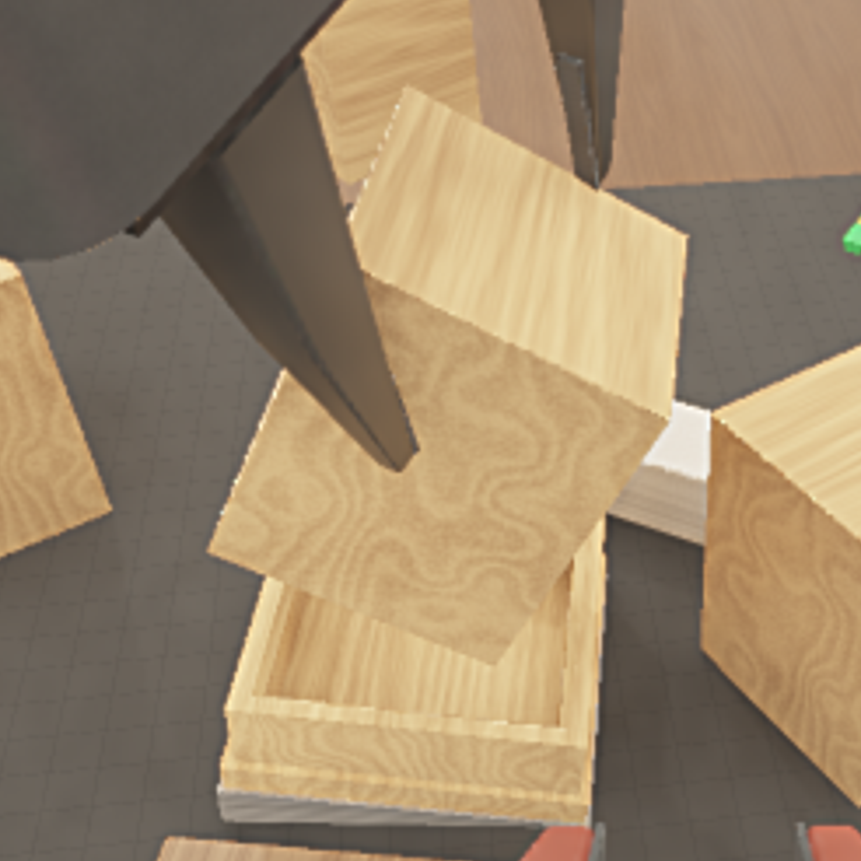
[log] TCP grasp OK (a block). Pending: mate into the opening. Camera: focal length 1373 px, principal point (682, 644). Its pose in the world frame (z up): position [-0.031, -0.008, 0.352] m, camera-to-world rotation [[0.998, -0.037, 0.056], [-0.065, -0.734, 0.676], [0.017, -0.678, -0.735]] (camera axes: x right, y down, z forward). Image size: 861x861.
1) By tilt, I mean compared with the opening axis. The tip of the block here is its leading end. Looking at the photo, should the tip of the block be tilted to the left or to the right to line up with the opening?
To the right.
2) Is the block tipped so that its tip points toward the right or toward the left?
Its tip points toward the left.
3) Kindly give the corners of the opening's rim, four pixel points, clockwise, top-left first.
(320, 493), (577, 524), (559, 720), (263, 689)
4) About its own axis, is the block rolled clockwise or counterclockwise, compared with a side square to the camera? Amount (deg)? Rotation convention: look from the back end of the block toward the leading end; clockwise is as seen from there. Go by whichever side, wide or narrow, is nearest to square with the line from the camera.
Counterclockwise, 8°
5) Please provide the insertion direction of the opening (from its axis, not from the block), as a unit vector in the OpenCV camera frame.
[-0.15, 0.67, 0.73]
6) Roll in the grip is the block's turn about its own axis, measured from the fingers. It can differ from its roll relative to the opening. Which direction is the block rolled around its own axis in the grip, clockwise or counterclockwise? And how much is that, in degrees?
Counterclockwise, 14°
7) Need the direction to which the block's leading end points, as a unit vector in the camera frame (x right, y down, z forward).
[-0.50, 0.58, 0.65]
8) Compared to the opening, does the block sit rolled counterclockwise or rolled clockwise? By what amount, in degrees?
Clockwise, 2°
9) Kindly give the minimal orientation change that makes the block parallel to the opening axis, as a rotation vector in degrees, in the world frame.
[-2, -21, 0]
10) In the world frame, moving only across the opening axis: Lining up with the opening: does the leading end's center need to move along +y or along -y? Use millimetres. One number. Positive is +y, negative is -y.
-0.3
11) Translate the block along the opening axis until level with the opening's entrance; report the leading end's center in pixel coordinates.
(385, 596)
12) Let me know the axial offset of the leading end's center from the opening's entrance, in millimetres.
23.8 mm
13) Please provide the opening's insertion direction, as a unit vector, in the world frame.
[-0.14, 0.01, -0.99]
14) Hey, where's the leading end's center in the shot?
(385, 512)
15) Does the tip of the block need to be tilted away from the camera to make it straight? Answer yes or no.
no
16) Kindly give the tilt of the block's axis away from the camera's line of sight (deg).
47°
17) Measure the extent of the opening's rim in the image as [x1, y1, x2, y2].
[263, 493, 577, 720]
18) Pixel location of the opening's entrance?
(433, 600)
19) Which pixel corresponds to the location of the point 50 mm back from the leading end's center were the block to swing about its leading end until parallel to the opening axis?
(384, 292)
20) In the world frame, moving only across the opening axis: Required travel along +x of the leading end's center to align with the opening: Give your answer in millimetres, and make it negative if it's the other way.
9.6
